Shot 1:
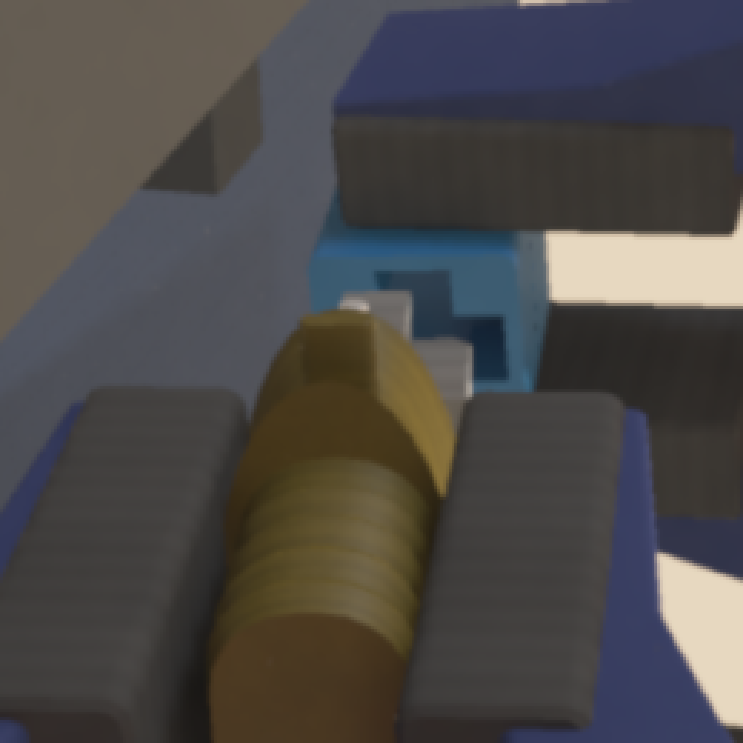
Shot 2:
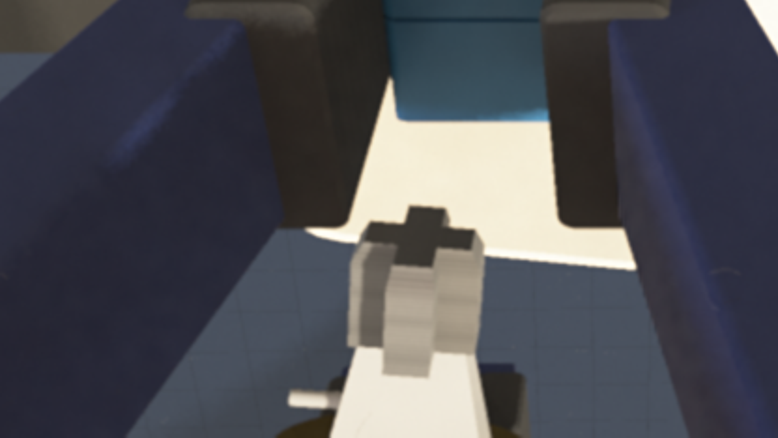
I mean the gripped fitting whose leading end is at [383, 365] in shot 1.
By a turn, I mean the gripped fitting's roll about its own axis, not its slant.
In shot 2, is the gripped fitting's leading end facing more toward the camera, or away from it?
Toward
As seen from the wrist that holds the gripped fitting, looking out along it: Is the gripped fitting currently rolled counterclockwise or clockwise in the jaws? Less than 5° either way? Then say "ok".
ok
